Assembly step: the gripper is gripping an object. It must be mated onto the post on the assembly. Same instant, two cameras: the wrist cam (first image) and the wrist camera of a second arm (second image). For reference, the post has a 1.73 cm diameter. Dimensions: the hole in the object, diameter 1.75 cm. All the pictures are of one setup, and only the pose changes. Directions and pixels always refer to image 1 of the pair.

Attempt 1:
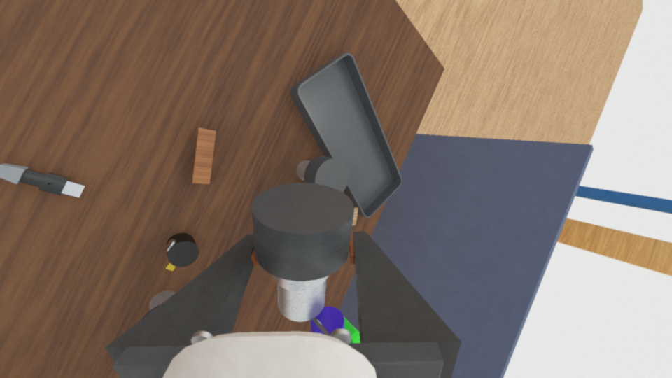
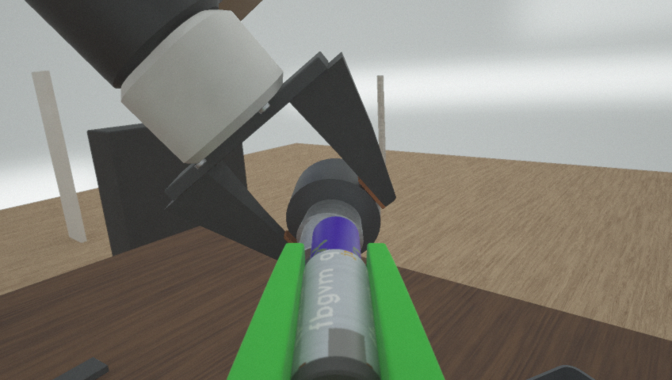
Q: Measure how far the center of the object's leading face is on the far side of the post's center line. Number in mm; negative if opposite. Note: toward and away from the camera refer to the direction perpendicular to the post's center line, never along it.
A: 12.2
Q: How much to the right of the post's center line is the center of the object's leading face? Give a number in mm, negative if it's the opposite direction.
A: -12.6
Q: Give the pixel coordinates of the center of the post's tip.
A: (327, 320)

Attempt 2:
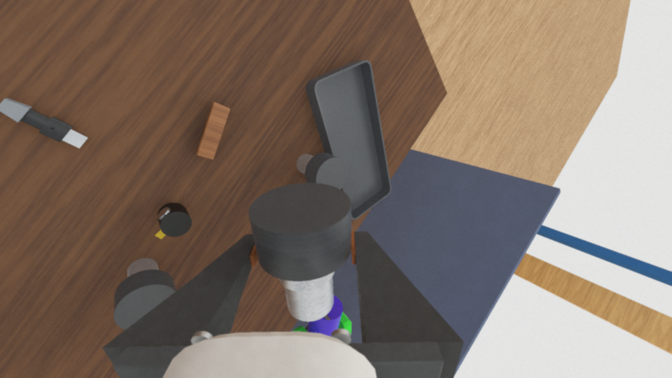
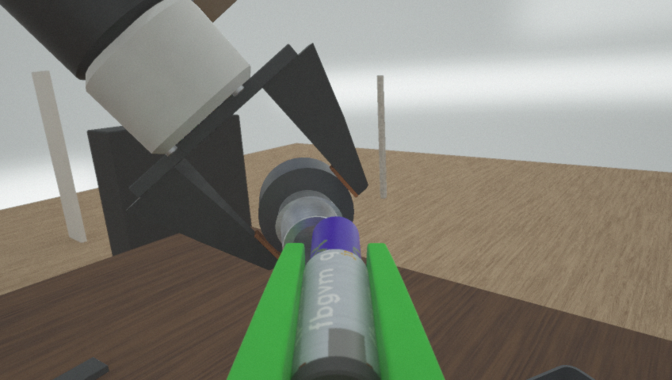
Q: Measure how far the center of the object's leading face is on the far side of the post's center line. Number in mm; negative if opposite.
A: -1.5
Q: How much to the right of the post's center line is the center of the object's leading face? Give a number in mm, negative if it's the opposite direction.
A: -9.6
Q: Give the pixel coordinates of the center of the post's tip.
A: (327, 306)

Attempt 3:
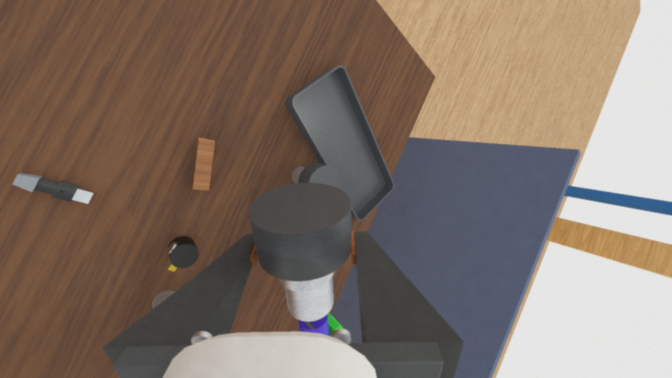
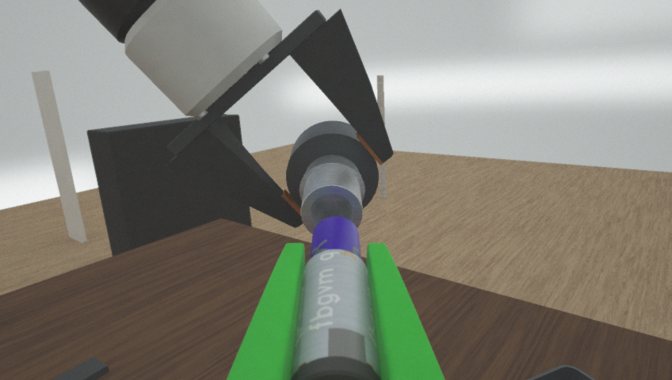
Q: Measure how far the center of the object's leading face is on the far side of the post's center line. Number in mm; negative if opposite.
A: -2.7
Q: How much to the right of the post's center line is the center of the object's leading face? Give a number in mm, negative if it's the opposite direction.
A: -0.3
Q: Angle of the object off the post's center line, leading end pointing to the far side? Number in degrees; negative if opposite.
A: 0.0
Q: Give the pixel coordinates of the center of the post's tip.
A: (312, 315)

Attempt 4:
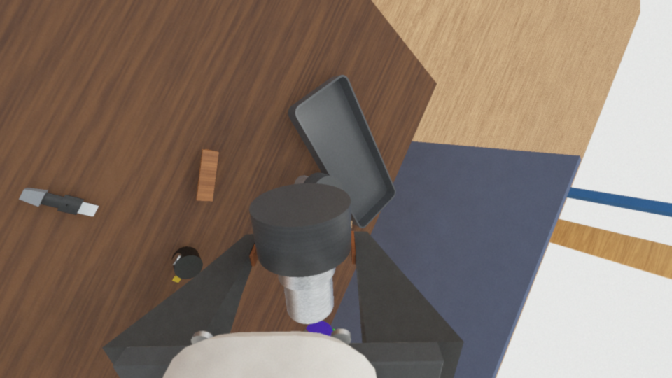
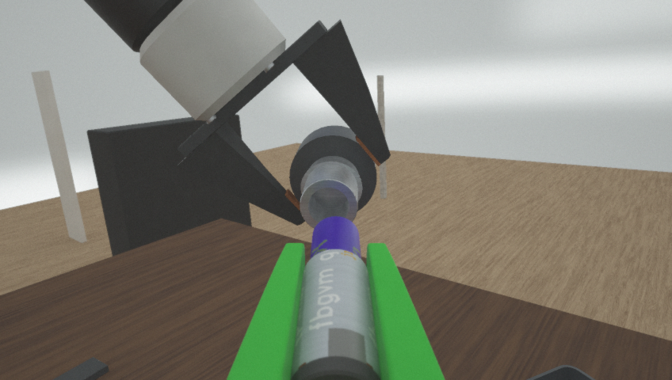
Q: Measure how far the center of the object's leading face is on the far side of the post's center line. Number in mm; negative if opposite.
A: -1.2
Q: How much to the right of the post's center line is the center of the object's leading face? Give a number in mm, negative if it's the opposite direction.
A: -2.8
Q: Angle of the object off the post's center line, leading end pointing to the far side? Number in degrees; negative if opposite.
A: -4.0
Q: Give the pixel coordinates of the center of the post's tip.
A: (318, 334)

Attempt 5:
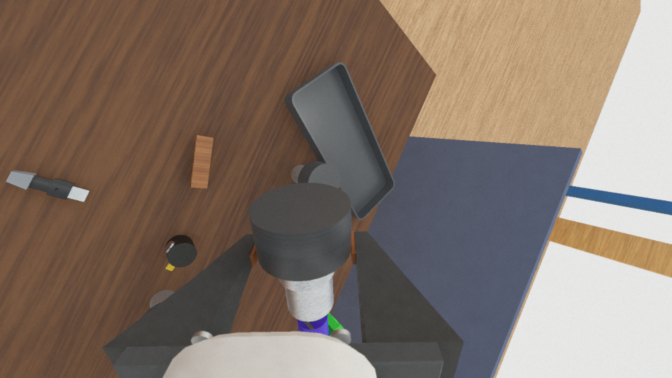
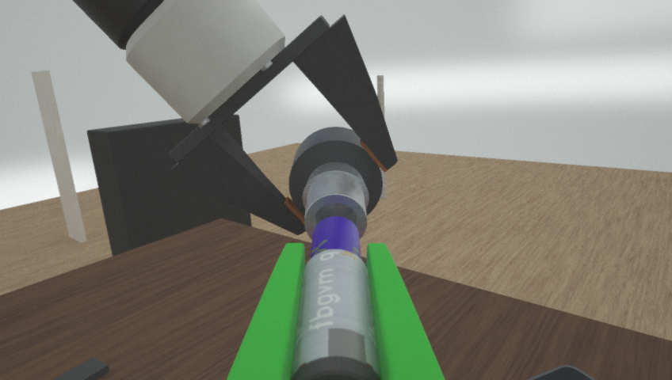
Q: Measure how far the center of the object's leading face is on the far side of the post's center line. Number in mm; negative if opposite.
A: 0.0
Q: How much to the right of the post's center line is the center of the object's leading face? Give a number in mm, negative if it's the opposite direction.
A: 0.0
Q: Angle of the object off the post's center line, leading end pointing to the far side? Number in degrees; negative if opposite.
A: 0.0
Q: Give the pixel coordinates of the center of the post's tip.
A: (312, 315)
